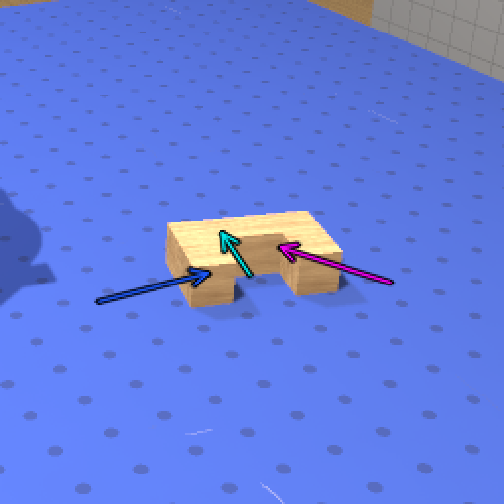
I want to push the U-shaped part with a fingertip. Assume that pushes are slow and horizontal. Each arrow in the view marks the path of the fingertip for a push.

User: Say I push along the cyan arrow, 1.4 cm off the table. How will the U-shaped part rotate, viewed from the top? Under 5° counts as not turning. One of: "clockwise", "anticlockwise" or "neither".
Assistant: clockwise
